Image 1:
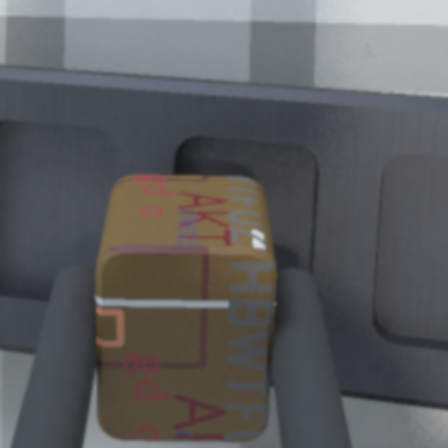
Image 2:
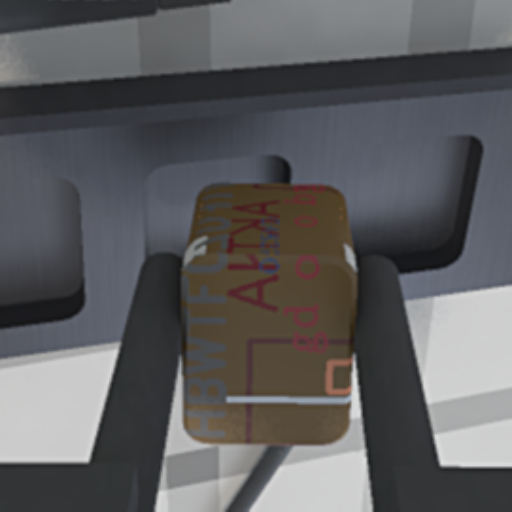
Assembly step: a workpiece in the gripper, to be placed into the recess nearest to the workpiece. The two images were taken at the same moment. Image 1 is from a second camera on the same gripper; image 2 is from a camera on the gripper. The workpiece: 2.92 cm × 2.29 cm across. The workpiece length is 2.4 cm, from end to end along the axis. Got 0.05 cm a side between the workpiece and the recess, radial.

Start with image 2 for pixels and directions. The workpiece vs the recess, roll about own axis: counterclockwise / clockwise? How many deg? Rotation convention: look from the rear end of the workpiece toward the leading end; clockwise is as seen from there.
0°
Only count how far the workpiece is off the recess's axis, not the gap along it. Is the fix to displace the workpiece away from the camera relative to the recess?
Yes
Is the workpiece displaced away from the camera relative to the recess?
No
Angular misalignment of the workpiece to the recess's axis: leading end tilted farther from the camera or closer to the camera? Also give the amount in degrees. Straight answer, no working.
farther, 17°
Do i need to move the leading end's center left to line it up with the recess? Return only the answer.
yes
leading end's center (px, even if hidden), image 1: [186, 262]
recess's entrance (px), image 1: [241, 233]
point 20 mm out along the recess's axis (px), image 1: [214, 261]
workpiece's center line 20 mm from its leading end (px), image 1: [185, 335]
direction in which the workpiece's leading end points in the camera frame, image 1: [-0.02, -0.30, 0.95]
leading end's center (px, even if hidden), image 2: [269, 268]
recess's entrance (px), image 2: [217, 233]
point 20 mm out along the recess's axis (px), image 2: [242, 322]
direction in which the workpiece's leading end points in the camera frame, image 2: [-0.02, -0.30, 0.95]
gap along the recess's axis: 12.3 mm
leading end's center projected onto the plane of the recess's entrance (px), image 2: [252, 216]
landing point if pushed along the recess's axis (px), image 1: [205, 245]
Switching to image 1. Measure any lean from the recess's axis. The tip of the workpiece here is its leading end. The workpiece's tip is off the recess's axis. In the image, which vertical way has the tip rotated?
Up
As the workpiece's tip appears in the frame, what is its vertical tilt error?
Tip tilted up
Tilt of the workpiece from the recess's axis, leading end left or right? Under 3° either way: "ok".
left
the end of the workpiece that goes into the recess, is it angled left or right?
left
